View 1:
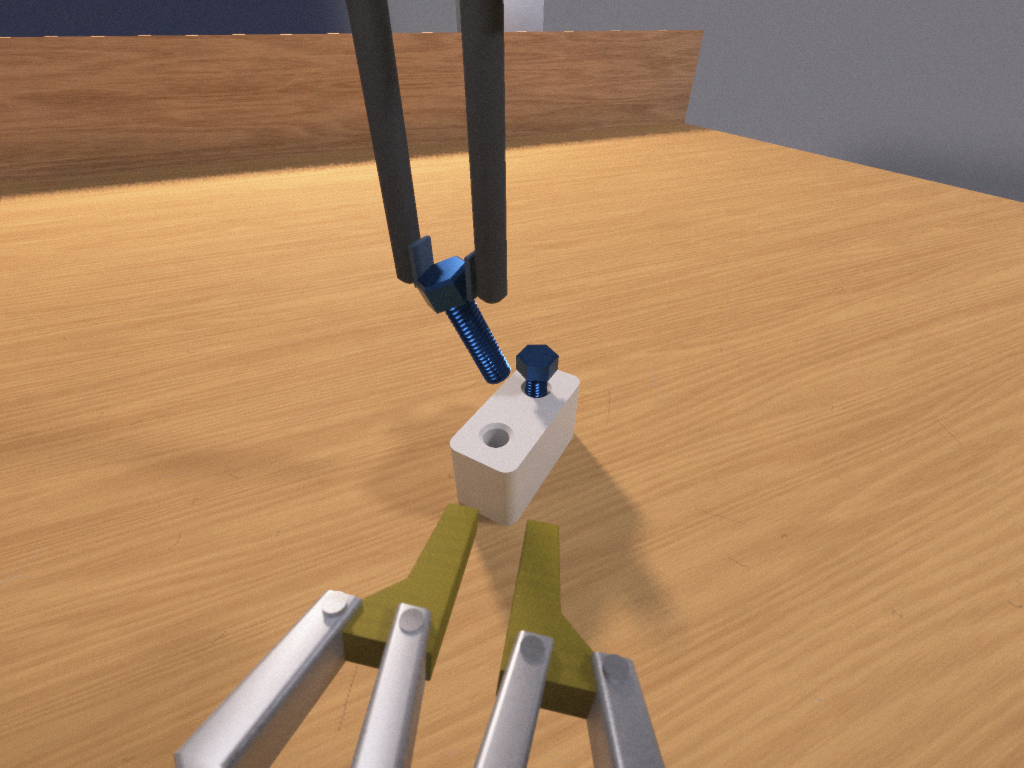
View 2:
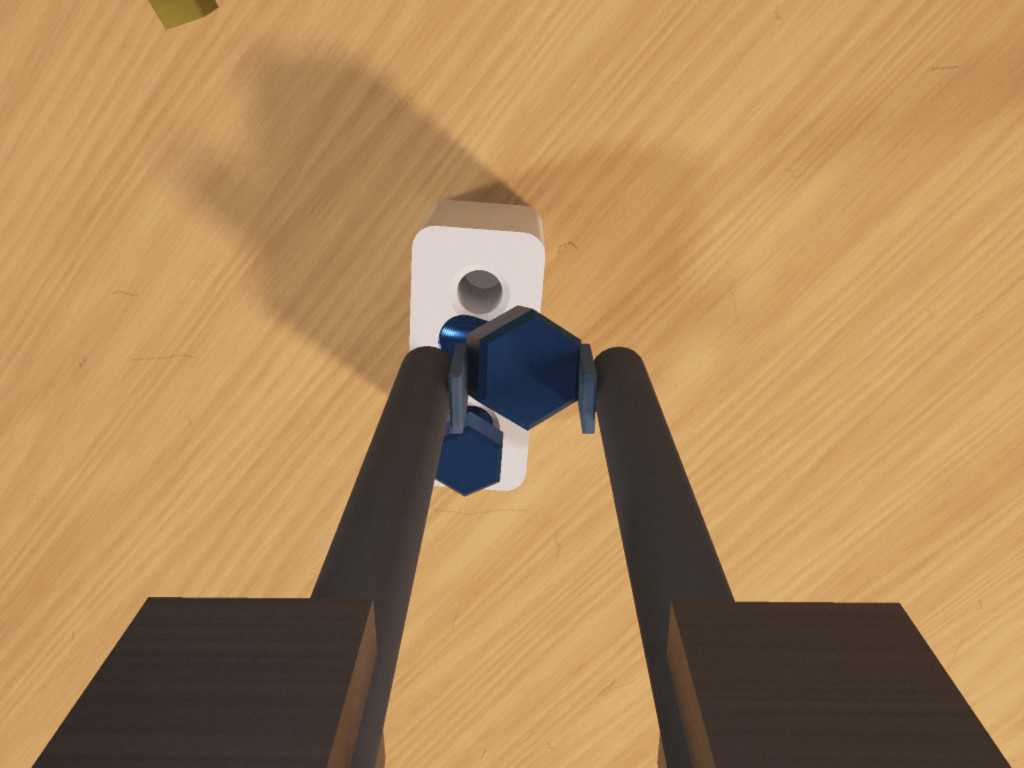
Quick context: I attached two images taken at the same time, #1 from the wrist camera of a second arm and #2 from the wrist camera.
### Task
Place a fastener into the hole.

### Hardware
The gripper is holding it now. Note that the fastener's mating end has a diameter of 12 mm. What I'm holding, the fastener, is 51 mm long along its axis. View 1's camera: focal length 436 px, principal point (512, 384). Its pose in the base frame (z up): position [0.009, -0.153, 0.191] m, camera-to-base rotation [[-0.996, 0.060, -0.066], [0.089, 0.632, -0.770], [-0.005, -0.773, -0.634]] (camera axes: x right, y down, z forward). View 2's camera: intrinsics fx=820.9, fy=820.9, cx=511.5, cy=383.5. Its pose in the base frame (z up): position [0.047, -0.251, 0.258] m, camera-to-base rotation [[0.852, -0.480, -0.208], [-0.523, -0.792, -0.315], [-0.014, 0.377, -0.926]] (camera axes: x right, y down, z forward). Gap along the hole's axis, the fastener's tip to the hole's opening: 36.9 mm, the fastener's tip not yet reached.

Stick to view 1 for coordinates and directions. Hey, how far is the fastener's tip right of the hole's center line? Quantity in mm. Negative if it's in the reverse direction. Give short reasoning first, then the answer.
Tip at (498, 374), hole at (496, 435)
Gap along the axis ≈ 36.9 mm
Pushed straight in, it lands at (500, 436)
Its miss has a component of 4.1 px right
Scale that way ≈ 2.11 px/mm
Offset = 4.1 / 2.11 = 1.9 mm
Answer: 1.9

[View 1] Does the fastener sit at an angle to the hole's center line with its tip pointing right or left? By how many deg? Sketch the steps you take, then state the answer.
Tip at (498, 374)
50 mm back along its center line: (442, 274)
If it were straight, that would be at (494, 261)
The difference has a component of 53.0 px left
At about 2.88 px/mm, that's 53.0 / 2.88 = 18.4 mm
Its back end leans asin(18.4 / 50) = 22° that way, so its tip points right
Answer: Right, 22°

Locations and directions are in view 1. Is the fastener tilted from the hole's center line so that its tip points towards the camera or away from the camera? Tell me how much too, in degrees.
Away, 2°
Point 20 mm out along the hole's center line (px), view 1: (494, 403)
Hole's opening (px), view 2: (479, 294)
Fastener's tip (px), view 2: (462, 339)
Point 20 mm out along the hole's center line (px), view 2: (475, 316)
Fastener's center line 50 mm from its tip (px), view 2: (529, 370)
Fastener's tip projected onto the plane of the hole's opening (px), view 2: (471, 295)

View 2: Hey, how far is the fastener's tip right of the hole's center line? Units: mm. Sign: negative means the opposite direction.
-2.0

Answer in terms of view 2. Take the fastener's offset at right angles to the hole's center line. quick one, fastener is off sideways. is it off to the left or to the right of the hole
to the left

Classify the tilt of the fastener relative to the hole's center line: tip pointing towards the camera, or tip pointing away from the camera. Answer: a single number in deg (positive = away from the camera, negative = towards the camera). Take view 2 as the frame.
16
